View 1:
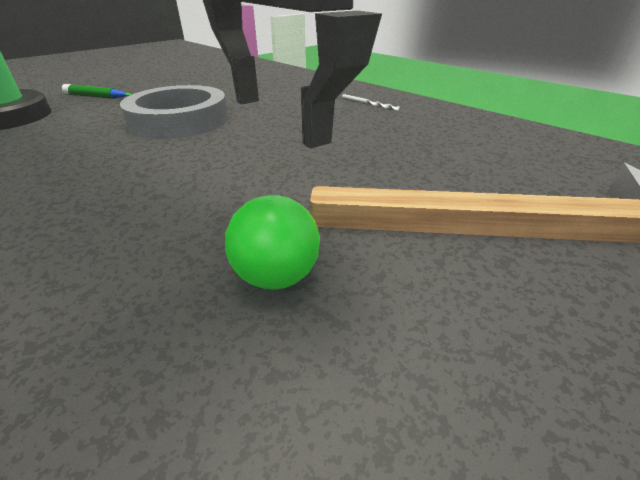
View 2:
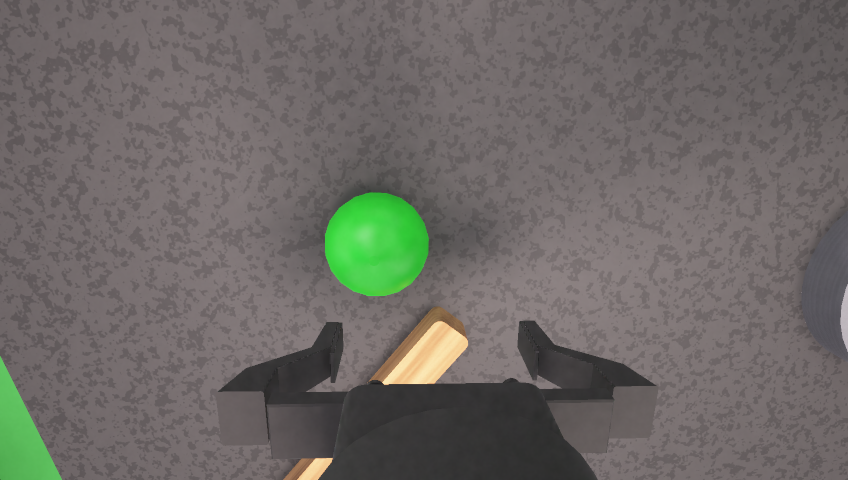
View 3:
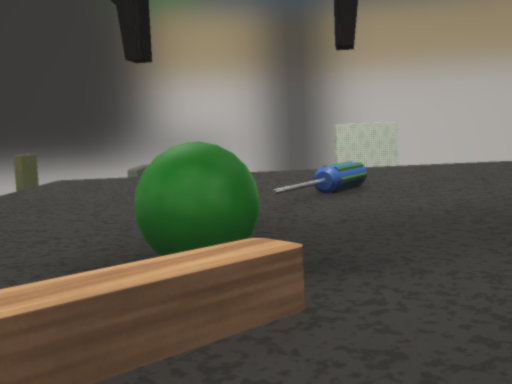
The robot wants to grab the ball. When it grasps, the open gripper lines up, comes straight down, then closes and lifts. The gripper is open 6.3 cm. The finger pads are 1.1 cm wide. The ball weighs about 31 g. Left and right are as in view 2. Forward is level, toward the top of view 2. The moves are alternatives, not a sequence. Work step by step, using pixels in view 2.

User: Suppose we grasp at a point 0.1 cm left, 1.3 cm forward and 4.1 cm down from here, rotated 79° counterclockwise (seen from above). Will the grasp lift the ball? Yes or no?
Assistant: Open fingertips: [410, 328] and [440, 194]
Their height above the table: 3.4 cm
Way in: clear.
The fingers overlap it by 0.5 cm from their tips.
They meet a corner or a slope.
That's too steep for friction to hold.
Answer: No

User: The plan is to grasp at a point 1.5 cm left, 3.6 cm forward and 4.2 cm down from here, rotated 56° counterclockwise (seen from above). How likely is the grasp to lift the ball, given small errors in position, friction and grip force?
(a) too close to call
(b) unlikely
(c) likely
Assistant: Open fingertips: [351, 269] and [433, 148]
Their height above the table: 3.3 cm
Way in: a finger hits the ball at [359, 283].
Answer: b

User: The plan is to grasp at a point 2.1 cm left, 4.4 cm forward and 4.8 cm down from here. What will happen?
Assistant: Open fingertips: [301, 190] and [448, 190]
Their height above the table: 2.6 cm
Way in: clear.
The fingers overlap it by 0.9 cm from their tips.
They meet a corner or a slope.
That's too steep for friction to hold.
Answer: It slips out as the fingers close.

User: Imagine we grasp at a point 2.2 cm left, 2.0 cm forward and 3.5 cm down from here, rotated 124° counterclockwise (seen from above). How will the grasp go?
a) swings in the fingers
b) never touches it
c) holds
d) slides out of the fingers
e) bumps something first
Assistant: Open fingertips: [329, 189] and [415, 309]
Their height above the table: 4.0 cm
Way in: clear.
The fingers overlap it by 0.7 cm from their tips.
They meet a corner or a slope.
That's too steep for friction to hold.
Answer: d

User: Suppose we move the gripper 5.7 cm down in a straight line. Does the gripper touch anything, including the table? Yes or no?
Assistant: Path of the gripper's tip: [431, 334] to [424, 277]
Height above the table: 7.4 cm to 1.7 cm
After 3.7 cm, a finger hits the ball at [351, 284].
Answer: Yes
